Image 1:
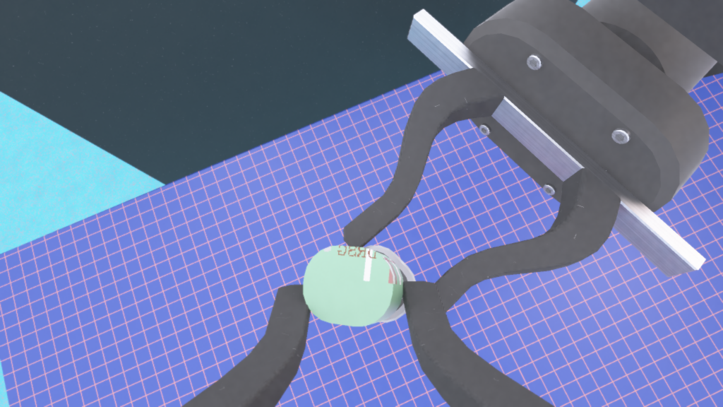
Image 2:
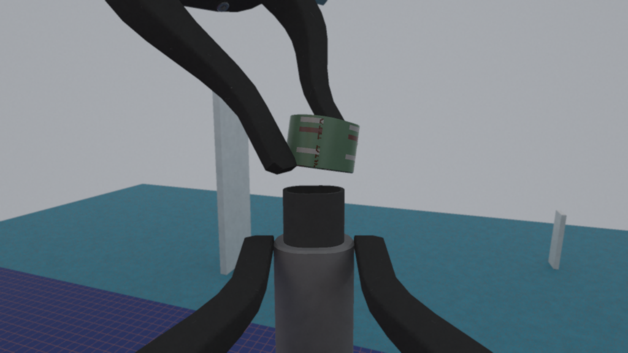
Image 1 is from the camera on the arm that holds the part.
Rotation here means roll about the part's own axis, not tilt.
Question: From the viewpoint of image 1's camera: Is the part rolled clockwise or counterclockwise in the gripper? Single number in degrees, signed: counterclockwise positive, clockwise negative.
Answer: -8.2
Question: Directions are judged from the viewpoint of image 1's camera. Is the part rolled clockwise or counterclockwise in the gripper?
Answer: clockwise
